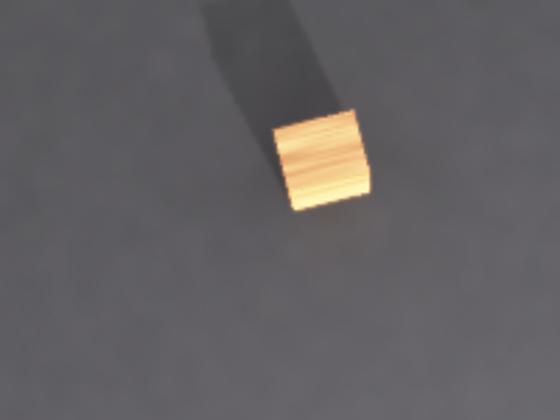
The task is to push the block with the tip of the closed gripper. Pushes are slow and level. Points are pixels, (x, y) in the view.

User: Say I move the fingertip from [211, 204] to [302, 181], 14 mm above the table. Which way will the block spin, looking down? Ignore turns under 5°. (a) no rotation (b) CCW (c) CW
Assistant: b
